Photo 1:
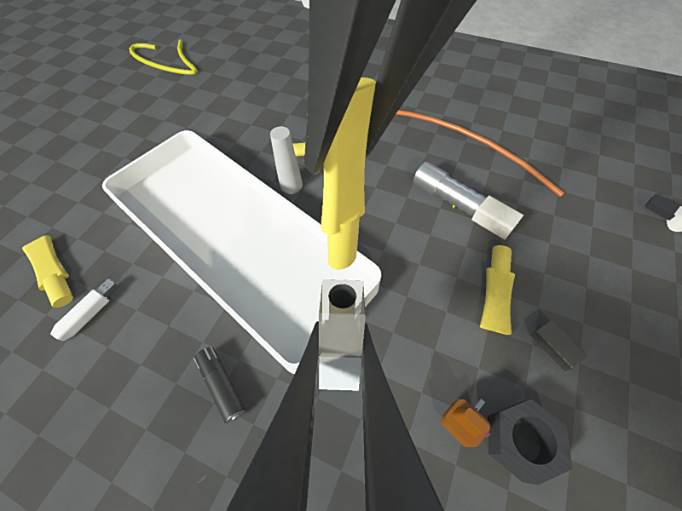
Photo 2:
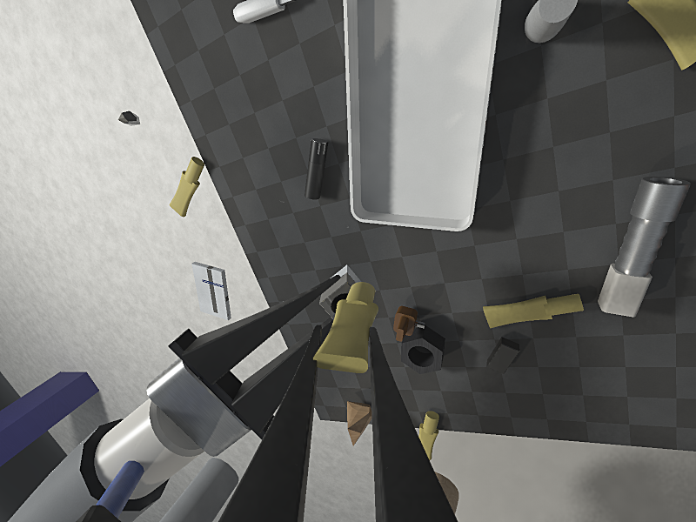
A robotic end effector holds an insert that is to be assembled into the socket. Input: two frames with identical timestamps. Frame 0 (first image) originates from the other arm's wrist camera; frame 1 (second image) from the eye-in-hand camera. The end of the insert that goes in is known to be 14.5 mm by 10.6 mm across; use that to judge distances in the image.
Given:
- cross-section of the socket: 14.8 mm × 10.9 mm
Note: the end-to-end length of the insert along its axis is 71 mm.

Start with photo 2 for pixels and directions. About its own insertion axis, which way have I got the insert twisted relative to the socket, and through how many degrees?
Clockwise, through 42 degrees.
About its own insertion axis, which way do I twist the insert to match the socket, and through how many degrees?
Counterclockwise, through 42 degrees.
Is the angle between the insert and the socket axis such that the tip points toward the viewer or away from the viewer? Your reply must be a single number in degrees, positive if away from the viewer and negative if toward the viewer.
-7
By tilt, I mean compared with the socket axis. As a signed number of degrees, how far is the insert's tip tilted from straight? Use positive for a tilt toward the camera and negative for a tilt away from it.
+7°
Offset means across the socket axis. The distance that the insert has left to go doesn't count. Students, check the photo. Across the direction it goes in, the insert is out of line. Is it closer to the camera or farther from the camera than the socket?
Closer
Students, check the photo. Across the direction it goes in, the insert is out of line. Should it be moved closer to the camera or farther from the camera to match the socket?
Farther
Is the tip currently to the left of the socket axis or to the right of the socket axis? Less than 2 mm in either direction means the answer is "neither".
right
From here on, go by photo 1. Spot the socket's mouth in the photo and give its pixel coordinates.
(342, 295)
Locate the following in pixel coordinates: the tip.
(342, 259)
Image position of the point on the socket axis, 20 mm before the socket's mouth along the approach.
(344, 254)
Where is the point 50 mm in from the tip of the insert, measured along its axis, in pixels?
(345, 155)
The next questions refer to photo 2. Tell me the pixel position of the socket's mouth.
(342, 303)
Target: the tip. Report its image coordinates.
(362, 289)
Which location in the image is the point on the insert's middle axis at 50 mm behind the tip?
(349, 335)
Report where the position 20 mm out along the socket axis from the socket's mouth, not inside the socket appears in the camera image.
(341, 315)
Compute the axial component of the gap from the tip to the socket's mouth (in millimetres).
6.8 mm
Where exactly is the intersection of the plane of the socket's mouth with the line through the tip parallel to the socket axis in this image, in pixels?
(362, 286)
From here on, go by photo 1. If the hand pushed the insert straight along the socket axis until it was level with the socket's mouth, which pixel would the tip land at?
(341, 272)
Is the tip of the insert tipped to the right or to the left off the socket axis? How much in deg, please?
0 degrees
